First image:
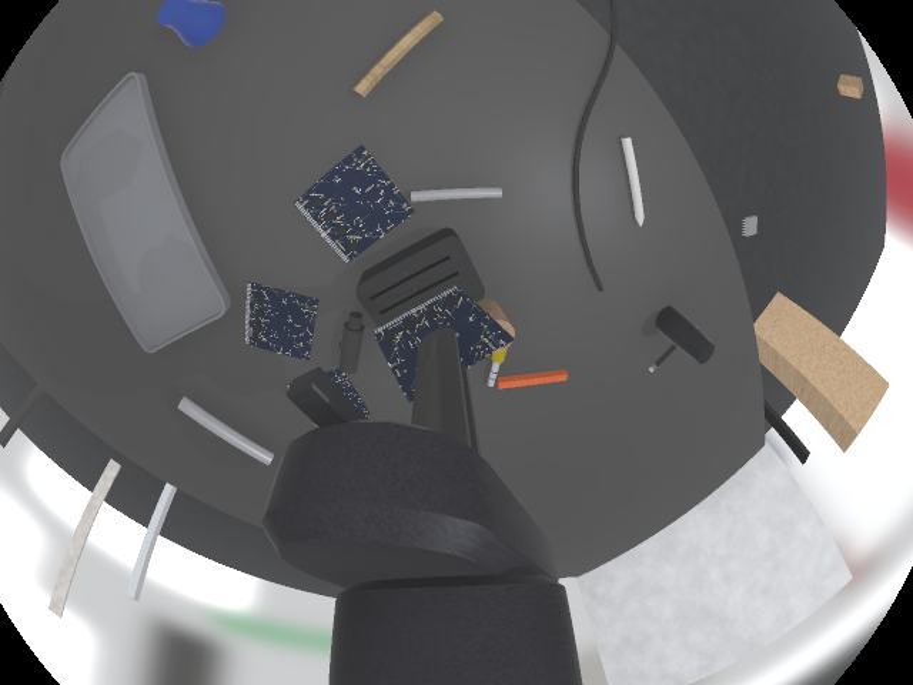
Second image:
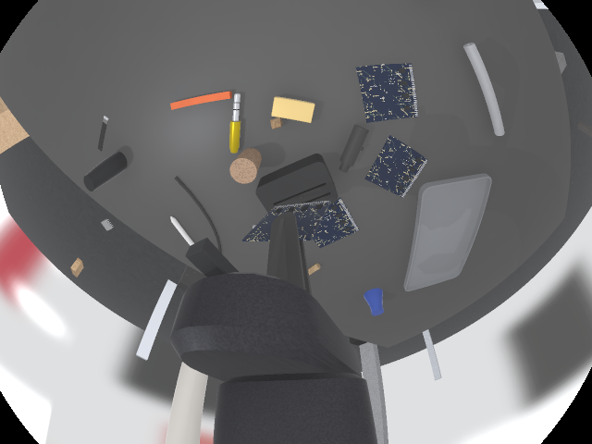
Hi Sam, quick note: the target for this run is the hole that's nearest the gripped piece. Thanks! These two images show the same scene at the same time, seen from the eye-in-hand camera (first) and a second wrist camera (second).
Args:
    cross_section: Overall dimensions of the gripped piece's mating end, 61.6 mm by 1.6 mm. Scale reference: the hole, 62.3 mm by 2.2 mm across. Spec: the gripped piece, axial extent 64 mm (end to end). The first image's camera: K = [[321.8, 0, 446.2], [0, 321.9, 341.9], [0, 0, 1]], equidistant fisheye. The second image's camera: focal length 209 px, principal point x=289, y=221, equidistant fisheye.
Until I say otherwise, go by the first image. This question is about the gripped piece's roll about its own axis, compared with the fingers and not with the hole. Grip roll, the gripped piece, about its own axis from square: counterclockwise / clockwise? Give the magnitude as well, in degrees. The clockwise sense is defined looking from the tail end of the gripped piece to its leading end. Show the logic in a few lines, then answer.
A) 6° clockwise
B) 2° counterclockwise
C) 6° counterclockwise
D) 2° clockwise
Across its leading end, its midline runs from x=374, y=331 to x=455, y=286
Square in the fingers, that would run from x=376, y=334 to x=453, y=283
So it's rolled about 6° clockwise
So: A
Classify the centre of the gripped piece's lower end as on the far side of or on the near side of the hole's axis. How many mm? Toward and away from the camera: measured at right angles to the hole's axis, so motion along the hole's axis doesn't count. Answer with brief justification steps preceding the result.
The first image: leading end at x=415, y=308, hole at x=417, y=293
The second image: leading end at x=301, y=204, hole at x=299, y=194
Let g be the gap along the axis, d the offset away from the first image's camera, and s the offset to the right in the first image
s ≈ -2.4 mm
In the first image it looks 9.3 mm out along the axis: 0.41 g + 0.91 d + 0.01 s = 9.3
In the second image it looks 9.8 mm out along the axis: 0.49 g - 0.87 d = 9.8
Solving: g = 21.2 mm, d = 0.7 mm
So: 0.7 mm to the far side
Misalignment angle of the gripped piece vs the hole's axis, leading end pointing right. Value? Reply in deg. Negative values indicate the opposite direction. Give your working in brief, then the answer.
Leading end at x=415, y=308
20 mm back along its center line: x=427, y=324
If it were straight, that would be at x=416, y=324
The difference has a component of 11.5 px right
At about 1.71 px/mm, that's 11.5 / 1.71 = 6.7 mm
Its tail end leans asin(6.7 / 20) = 20° that way, so its leading end points left
So: -20
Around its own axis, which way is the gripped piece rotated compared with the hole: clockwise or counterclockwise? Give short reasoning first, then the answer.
Across its leading end, its midline runs from x=374, y=331 to x=455, y=286
Matched to the hole, that would run from x=377, y=335 to x=453, y=282
So it's rolled about 8° clockwise
So: Clockwise
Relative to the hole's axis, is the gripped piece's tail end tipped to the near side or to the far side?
Far side
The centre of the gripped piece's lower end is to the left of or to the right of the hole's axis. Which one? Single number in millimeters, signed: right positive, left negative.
-2.4
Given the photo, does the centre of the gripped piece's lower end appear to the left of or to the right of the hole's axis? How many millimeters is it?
2.4 mm left
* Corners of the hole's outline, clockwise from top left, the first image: x=379, y=312, x=456, y=272, x=458, y=274, x=381, y=314
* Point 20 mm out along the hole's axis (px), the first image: x=418, y=306
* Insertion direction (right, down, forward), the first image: [-0.11, -0.54, 0.84]
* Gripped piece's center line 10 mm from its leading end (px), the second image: x=297, y=208
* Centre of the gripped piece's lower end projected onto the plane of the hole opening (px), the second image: x=301, y=193
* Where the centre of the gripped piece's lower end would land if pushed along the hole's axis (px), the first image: x=414, y=294
